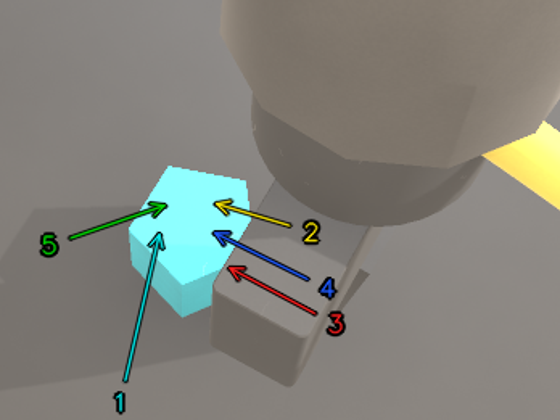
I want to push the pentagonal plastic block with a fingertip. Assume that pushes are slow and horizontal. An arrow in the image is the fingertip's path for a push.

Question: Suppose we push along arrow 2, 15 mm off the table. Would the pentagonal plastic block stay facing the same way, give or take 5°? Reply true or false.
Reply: false
